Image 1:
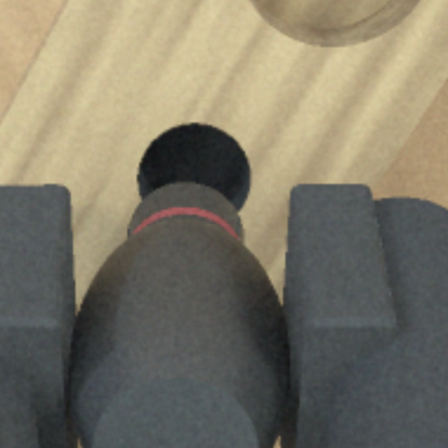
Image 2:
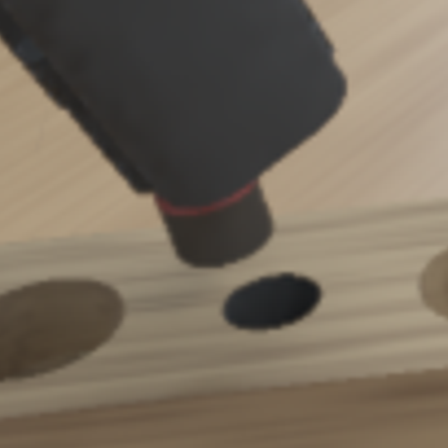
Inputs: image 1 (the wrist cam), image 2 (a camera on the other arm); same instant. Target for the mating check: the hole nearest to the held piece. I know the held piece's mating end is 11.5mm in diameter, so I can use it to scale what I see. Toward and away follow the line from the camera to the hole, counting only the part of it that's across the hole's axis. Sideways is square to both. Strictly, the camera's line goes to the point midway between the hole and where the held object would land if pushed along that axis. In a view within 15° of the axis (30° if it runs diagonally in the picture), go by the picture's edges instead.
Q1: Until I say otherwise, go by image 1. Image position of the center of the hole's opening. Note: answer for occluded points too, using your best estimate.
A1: [194, 179]
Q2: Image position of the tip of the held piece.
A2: [185, 235]
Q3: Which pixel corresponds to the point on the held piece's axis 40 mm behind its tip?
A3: [176, 432]
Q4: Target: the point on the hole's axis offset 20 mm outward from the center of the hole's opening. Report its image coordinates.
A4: [198, 234]
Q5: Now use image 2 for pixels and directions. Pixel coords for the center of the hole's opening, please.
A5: [272, 301]
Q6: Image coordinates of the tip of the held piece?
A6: [226, 240]
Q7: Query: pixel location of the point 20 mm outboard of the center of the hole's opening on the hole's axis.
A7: [237, 156]
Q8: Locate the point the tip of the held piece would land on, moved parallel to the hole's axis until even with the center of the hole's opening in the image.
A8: [243, 307]
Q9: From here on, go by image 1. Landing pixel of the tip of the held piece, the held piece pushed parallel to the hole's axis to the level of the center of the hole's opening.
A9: [184, 209]
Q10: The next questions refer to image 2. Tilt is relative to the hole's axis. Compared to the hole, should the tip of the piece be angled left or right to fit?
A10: Left.
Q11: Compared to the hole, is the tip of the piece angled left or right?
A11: Right.
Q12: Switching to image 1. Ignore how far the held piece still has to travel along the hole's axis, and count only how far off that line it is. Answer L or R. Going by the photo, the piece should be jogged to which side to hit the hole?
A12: R
